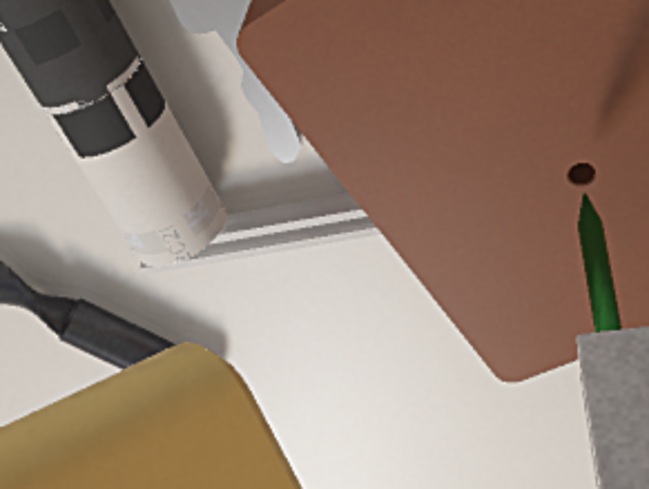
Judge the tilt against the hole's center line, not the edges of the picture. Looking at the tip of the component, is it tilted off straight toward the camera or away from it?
Toward
